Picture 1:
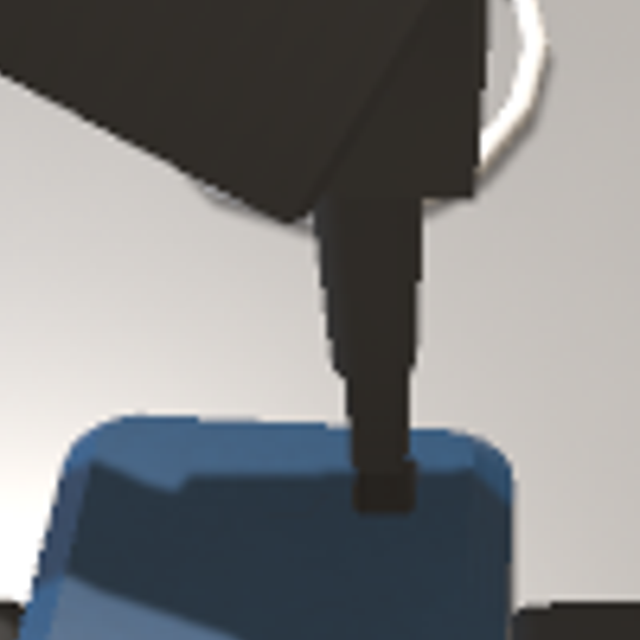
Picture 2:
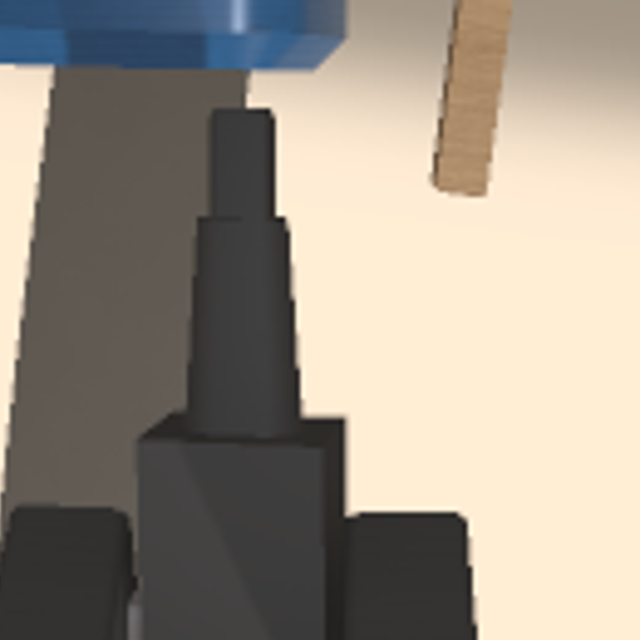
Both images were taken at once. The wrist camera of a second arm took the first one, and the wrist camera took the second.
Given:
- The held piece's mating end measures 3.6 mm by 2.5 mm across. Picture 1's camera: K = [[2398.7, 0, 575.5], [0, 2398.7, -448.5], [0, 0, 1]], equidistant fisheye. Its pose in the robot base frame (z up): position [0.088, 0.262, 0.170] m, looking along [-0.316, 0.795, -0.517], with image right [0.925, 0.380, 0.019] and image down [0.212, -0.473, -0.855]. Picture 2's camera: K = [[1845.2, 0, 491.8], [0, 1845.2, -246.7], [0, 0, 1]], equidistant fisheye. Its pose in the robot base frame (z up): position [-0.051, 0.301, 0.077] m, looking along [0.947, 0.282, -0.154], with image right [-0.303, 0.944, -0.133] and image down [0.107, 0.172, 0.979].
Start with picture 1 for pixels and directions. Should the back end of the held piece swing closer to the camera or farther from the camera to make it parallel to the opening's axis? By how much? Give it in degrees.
closer, 0.1°
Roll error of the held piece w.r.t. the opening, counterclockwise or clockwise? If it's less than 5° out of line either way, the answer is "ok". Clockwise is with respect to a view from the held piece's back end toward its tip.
ok
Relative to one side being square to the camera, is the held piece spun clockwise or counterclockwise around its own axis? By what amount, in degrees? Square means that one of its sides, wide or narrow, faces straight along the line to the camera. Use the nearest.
clockwise, 6.7°
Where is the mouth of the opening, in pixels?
(385,485)
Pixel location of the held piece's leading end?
(381,450)
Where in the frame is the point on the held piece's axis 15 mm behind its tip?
(368,193)
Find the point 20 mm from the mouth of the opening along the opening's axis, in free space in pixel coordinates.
(368,141)
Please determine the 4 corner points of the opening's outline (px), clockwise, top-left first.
(357,453), (420,456), (414,517), (349,514)
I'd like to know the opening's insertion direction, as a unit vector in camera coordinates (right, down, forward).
[-0.01, 0.92, 0.40]
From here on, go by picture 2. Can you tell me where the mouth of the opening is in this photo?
(243,70)
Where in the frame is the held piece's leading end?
(242,108)
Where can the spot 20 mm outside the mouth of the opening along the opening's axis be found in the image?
(243,405)
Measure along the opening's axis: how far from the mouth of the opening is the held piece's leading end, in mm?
2.3 mm
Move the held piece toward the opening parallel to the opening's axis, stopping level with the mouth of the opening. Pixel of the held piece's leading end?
(242,70)
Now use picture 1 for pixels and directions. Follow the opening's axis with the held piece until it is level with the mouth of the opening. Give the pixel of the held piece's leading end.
(382,485)
